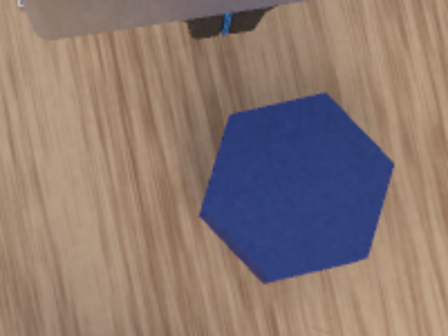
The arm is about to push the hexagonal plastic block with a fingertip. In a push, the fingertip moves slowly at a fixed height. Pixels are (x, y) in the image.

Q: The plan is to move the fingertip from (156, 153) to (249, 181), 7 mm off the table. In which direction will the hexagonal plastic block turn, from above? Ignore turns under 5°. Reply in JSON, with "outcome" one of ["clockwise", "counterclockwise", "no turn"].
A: {"outcome": "no turn"}
